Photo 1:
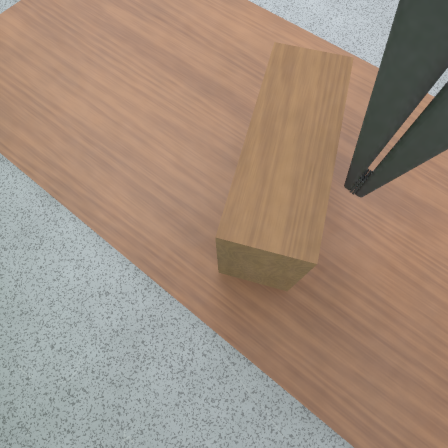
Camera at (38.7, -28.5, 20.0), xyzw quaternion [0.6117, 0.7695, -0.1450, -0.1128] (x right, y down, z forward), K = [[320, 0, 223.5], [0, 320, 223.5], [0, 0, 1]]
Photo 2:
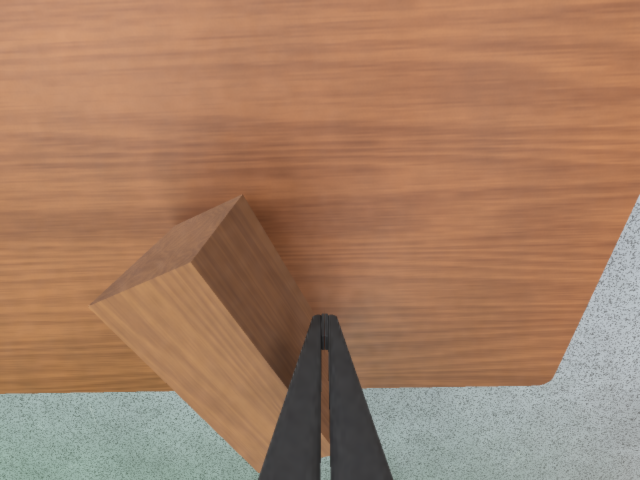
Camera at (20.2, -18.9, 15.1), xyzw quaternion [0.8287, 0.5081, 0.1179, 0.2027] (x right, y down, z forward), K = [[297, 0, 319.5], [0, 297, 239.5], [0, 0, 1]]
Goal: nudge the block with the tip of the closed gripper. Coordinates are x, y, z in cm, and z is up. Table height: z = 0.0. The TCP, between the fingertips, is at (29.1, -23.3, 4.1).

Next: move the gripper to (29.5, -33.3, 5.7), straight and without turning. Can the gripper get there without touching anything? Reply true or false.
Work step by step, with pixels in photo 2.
Path of the gripper's tip: (324, 320) to (154, 415)
Height above the table: 4.1 cm to 5.7 cm
After 0.9 cm, a finger hits the block at (282, 383).
Answer: false
